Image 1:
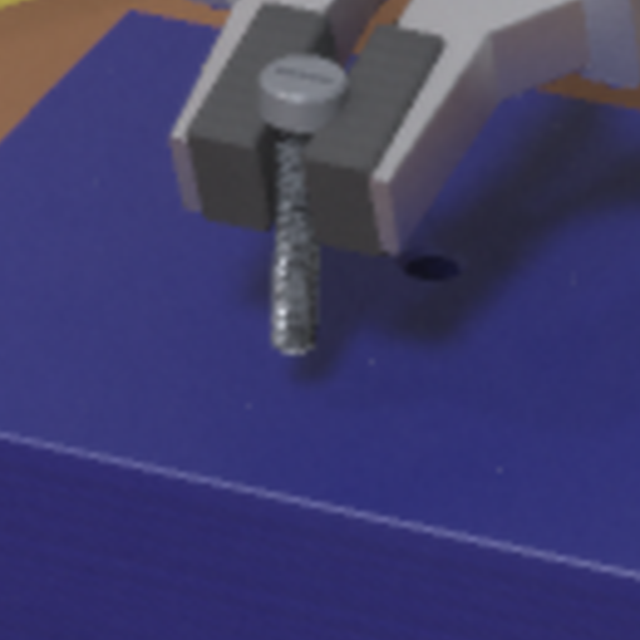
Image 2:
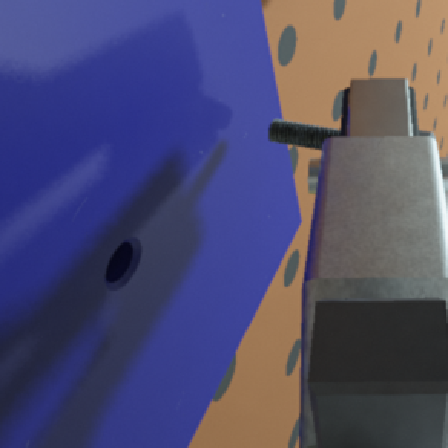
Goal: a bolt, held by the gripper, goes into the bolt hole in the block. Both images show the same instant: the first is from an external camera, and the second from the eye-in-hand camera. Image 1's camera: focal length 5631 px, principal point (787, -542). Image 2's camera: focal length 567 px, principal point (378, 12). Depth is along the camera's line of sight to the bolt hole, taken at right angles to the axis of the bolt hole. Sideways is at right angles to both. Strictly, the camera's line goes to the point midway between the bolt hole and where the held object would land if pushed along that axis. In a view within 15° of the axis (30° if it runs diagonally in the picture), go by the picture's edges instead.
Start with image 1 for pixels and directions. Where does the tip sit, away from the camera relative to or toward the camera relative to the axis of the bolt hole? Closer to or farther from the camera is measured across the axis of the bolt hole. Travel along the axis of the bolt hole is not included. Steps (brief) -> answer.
Image 1: tip at (293, 342), bolt hole at (432, 262)
Image 2: tip at (273, 130), bolt hole at (124, 263)
Let g be the gap along the axis, d the offset away from image 1's camera, and s the offset to the right in image 1
s ≈ -15.3 mm
In image 1 it looks -9.0 mm out along the axis: 0.87 g + 0.49 d + 0.01 s = -9.0
In image 2 it looks -31.3 mm across the axis (down is positive): 1.0 d - 0.06 s = -31.3
Solving: g = 8.0 mm, d = -32.2 mm
Final answer: Toward
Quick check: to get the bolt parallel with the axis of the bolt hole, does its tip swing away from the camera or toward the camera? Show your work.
Tip at (293, 342)
30 mm back along its center line: (303, 103)
If it were straight, that would be at (298, 98)
The difference has a component of 4.5 px toward the camera
At about 4.42 px/mm, that's 4.5 / 4.42 = 1.0 mm
Its back end leans asin(1.0 / 30) = 2° that way, so its tip points away from the camera
Final answer: Toward
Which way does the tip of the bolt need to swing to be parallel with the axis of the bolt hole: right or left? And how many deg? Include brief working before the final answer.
Tip at (293, 342)
30 mm back along its center line: (303, 103)
If it were straight, that would be at (298, 98)
The difference has a component of 5.1 px right
At about 9.37 px/mm, that's 5.1 / 9.37 = 0.5 mm
Its back end leans asin(0.5 / 30) = 1° that way, so its tip points left
Final answer: Right, 1°
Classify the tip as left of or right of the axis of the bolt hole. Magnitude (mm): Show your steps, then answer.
Tip at (293, 342), bolt hole at (432, 262)
Gap along the axis ≈ 8.1 mm
Pushed straight in, it lands at (292, 407)
Its miss has a component of 136.3 px left
Scale that way ≈ 8.92 px/mm
Offset = 136.3 / 8.92 = 15.3 mm
Final answer: Left, 15.3 mm
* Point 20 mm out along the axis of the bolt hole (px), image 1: (436, 108)
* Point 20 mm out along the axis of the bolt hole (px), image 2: (234, 298)
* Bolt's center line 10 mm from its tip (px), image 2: (317, 137)
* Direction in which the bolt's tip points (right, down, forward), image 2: [-0.96, -0.10, 0.28]
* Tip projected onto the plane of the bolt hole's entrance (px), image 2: (238, 122)
